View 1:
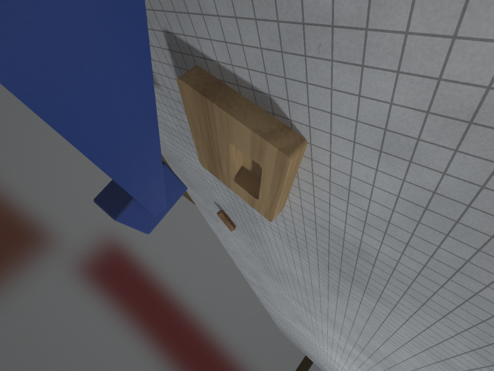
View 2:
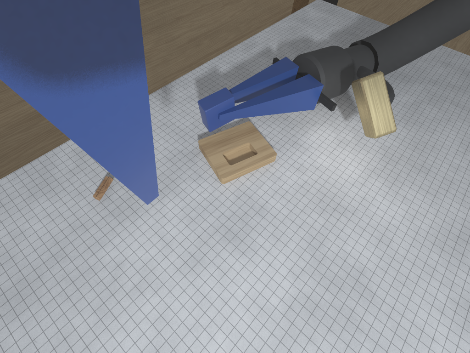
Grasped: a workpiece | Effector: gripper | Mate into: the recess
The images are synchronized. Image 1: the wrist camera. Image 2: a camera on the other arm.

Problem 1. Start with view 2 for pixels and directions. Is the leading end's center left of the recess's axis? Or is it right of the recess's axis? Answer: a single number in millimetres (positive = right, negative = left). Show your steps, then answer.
Leading end at [219, 120], recess at [240, 153]
Gap along the axis ≈ 23.3 mm
Pushed straight in, it lands at [219, 134]
Its miss has a component of 21.3 px left
Scale that way ≈ 0.84 px/mm
Offset = 21.3 / 0.84 = 25.4 mm
So: -25.4

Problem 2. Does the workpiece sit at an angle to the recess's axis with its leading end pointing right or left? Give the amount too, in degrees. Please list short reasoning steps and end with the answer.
Leading end at [219, 120]
30 mm back along its center line: [216, 102]
If it were straight, that would be at [219, 99]
The difference has a component of 2.4 px left
At about 0.96 px/mm, that's 2.4 / 0.96 = 2.5 mm
Its tail end leans asin(2.5 / 30) = 5° that way, so its leading end points right
So: 5° right

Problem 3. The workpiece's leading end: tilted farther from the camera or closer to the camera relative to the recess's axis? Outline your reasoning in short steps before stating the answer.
Leading end at [219, 120]
30 mm back along its center line: [216, 102]
If it were straight, that would be at [219, 99]
The difference has a component of 2.6 px closer to the camera
At about 0.63 px/mm, that's 2.6 / 0.63 = 4.1 mm
Its tail end leans asin(4.1 / 30) = 8° that way, so its leading end points farther from the camera
So: farther

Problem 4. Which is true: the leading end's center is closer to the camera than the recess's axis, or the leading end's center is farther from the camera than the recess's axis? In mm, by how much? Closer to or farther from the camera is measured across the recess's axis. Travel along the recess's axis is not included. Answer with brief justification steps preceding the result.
View 2: leading end at [219, 120], recess at [240, 153]
View 1: leading end at [167, 169], recess at [245, 174]
Let g be the gap along the axis, d the offset away from view 2's camera, and s the offset to the right in view 2
s ≈ -25.4 mm
In view 2 it looks 35.1 mm out along the axis: 0.64 g + 0.77 d + 0.05 s = 35.1
In view 1 it looks 28.9 mm out along the axis: 0.93 g - 0.07 d - 0.36 s = 28.9
Solving: g = 23.3 mm, d = 27.8 mm
So: 27.8 mm farther

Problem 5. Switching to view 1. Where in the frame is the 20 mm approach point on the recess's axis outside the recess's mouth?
[218, 200]

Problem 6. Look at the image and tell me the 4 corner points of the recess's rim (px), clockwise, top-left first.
[229, 142], [262, 167], [258, 200], [232, 179]

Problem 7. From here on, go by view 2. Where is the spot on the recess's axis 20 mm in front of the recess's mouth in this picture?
[241, 141]

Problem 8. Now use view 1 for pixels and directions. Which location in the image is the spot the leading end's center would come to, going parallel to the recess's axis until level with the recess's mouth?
[198, 143]
